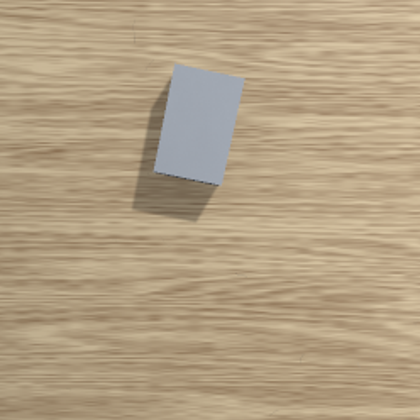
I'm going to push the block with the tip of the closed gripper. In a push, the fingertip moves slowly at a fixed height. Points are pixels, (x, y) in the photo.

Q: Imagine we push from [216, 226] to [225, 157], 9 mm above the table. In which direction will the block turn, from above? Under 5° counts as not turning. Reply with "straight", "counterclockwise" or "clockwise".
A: counterclockwise
